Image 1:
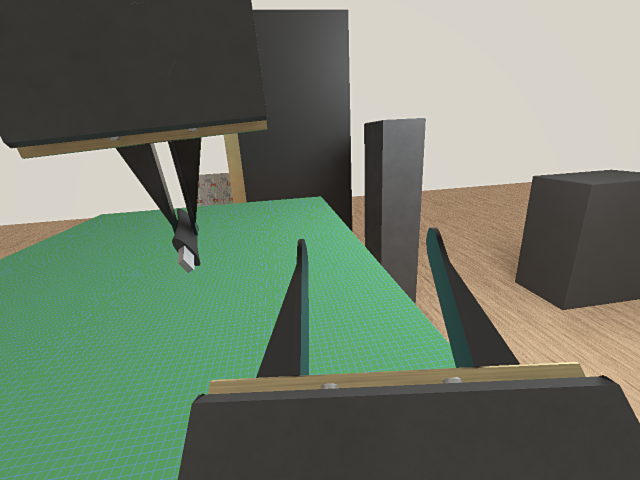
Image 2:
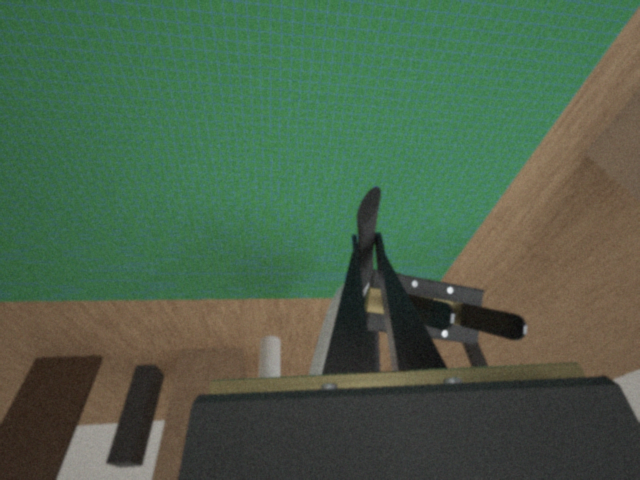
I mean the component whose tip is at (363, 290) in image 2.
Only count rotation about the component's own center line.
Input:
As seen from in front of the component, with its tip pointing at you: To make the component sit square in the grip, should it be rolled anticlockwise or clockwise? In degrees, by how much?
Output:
25.4° clockwise
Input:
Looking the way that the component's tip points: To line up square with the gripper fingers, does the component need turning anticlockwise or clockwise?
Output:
anticlockwise
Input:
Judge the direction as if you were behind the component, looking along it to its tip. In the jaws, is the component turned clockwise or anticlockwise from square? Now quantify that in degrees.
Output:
25.4° clockwise
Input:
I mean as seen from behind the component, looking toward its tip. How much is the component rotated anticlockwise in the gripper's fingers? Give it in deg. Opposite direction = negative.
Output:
-25.4
